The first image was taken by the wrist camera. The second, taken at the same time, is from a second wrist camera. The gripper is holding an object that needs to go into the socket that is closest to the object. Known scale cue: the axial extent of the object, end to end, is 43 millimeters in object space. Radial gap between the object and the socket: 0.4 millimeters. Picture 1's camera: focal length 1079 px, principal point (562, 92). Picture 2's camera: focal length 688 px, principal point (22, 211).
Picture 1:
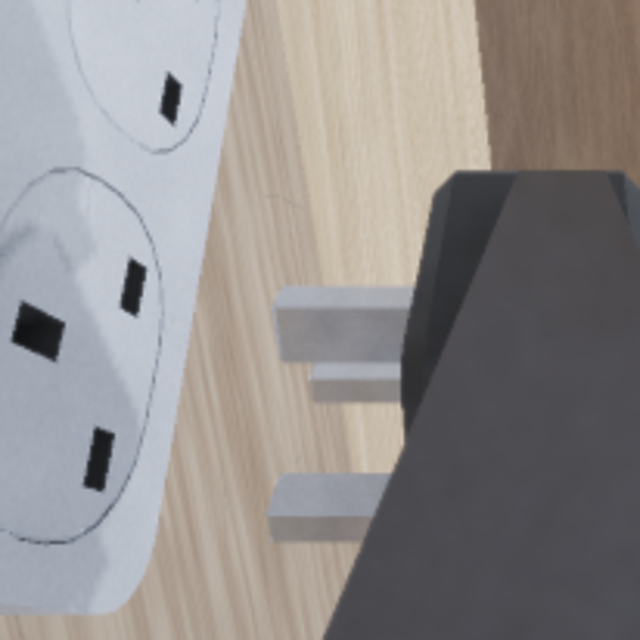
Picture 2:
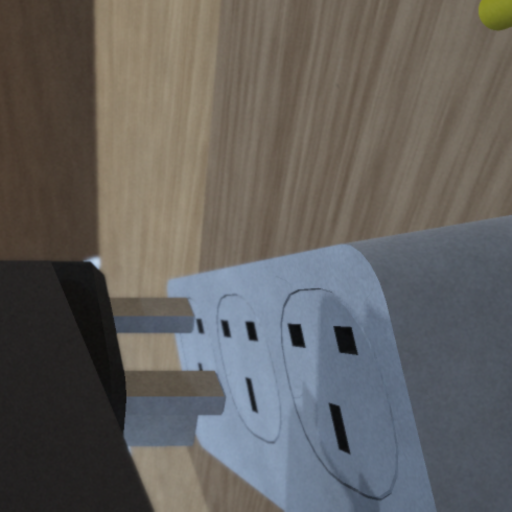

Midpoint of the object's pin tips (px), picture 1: (286, 375)
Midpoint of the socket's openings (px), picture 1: (75, 349)
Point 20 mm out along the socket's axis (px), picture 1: (232, 341)
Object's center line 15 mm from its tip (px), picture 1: (413, 375)
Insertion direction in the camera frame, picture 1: [-0.99, 0.08, 0.14]
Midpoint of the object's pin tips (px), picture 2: (199, 392)
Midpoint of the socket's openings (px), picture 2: (330, 387)
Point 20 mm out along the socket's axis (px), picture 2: (226, 405)
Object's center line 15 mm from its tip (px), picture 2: (117, 392)
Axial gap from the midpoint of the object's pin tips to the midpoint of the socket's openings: 25.4 mm
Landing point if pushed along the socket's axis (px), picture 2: (333, 368)
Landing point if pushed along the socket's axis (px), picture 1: (87, 385)

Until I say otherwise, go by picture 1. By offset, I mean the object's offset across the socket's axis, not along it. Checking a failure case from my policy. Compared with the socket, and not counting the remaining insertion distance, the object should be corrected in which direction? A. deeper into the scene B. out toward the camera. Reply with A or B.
B

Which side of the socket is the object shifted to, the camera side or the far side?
The far side, 2.8 mm.

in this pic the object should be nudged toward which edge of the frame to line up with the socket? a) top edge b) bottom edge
a

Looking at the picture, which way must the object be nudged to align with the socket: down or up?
Up

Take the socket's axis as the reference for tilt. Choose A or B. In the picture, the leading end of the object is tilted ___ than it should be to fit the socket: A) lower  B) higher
B

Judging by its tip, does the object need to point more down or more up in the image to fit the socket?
down

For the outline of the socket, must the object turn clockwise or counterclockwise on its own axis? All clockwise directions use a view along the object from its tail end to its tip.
Counterclockwise

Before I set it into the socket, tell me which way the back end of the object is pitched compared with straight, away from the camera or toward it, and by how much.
Away from the camera by 9°

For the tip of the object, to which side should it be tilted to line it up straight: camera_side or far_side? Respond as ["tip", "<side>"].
["tip", "far_side"]

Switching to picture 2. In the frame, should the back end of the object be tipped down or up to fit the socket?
down

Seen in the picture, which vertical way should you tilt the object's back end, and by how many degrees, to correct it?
Down, 9°
